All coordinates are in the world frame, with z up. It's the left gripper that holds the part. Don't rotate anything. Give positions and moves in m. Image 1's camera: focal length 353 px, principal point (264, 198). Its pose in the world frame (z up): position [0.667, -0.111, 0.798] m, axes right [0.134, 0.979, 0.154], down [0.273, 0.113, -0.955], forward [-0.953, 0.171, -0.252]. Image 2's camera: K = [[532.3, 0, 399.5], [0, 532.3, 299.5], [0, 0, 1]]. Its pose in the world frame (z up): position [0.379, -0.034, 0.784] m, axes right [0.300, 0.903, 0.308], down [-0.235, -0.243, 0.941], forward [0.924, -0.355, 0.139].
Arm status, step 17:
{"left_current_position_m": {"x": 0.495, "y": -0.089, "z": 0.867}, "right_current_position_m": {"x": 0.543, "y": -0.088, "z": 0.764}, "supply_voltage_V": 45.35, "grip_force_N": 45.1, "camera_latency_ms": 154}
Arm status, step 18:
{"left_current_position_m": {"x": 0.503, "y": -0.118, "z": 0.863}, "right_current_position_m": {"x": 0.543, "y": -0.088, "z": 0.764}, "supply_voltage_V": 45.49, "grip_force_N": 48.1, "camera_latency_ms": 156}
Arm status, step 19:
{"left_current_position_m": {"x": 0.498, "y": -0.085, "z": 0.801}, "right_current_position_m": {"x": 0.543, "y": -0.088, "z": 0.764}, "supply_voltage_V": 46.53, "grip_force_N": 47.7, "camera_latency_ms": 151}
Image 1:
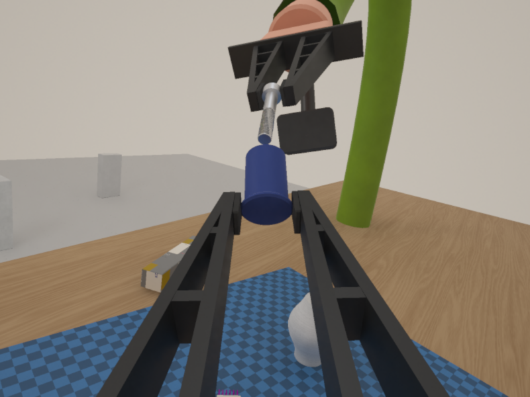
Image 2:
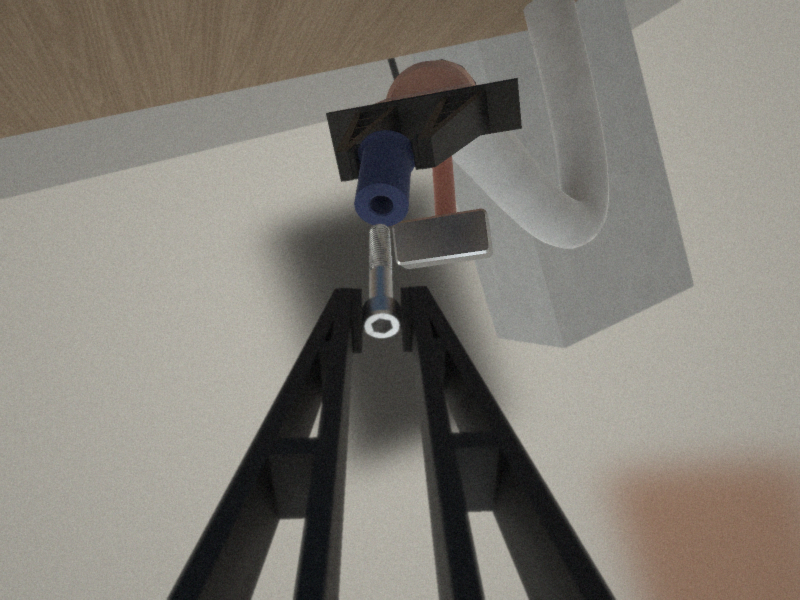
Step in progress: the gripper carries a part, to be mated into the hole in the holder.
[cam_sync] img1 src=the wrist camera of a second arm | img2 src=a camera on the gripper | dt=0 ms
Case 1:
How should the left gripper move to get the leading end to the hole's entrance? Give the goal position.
{"x": 0.504, "y": -0.084, "z": 0.794}

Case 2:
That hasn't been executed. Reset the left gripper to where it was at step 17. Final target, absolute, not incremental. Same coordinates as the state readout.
{"x": 0.495, "y": -0.089, "z": 0.867}
